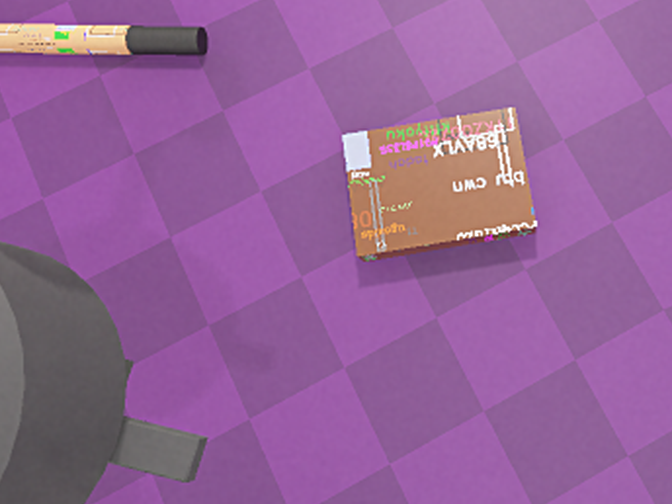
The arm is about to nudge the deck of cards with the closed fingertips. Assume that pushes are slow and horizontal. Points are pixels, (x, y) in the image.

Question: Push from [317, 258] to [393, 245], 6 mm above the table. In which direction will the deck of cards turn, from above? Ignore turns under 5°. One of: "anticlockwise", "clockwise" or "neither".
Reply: anticlockwise

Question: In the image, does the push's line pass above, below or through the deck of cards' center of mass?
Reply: Below it

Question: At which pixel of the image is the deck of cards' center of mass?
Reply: [439, 184]

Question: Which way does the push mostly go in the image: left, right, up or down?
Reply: right
